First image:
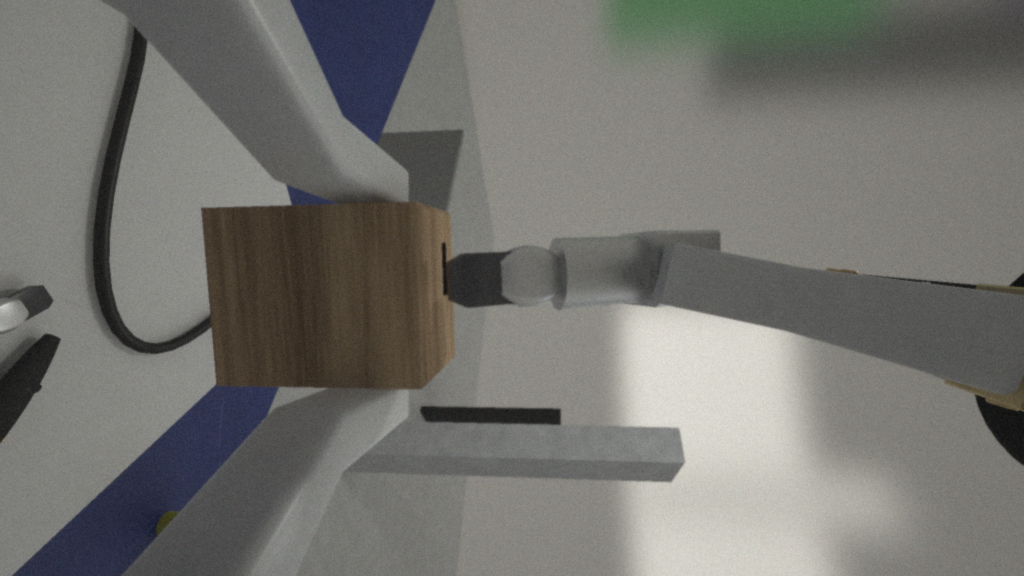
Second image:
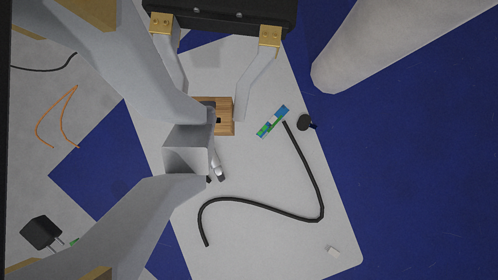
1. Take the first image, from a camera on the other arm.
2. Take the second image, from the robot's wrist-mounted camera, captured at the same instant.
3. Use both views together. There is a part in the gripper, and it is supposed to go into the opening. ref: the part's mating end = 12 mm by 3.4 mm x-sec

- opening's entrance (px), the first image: (444, 269)
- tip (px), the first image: (448, 281)
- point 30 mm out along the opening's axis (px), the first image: (567, 267)
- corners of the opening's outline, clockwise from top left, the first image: (441, 242), (446, 242), (447, 294), (443, 296)
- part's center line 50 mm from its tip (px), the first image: (630, 269)
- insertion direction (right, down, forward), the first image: [-0.99, 0.01, 0.11]
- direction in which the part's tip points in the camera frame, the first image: [-0.90, 0.08, -0.42]
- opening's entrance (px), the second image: (211, 120)
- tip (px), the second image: (208, 102)
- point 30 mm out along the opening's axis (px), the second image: (204, 114)
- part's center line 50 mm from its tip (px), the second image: (196, 134)
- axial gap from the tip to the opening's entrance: 4 mm
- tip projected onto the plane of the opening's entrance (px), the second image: (209, 103)
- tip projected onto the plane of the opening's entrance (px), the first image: (430, 281)
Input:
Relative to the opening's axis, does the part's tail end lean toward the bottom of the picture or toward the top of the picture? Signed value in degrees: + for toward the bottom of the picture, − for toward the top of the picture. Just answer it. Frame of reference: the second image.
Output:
31
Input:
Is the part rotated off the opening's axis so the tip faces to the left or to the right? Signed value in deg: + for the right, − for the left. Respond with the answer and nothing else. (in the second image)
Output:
-1
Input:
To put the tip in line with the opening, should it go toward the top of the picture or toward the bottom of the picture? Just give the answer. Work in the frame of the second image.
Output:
down
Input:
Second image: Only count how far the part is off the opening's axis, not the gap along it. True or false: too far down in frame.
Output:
False
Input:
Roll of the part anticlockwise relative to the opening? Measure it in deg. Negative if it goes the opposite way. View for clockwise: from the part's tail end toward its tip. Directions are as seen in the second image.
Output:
-1
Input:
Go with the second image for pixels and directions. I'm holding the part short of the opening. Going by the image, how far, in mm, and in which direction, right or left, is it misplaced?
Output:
2 mm, left
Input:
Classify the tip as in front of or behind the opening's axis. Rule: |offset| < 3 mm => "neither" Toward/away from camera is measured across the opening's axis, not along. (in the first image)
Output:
in front
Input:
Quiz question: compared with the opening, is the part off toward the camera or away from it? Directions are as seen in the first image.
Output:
Toward it
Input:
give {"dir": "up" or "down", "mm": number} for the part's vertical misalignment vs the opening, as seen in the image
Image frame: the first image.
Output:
{"dir": "down", "mm": 3}
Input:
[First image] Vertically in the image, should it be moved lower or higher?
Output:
Higher
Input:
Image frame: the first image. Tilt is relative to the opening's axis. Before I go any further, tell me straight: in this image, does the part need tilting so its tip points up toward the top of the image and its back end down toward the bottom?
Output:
Yes
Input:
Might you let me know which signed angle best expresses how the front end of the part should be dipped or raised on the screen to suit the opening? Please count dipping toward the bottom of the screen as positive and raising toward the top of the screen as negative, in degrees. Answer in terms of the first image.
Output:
-3°
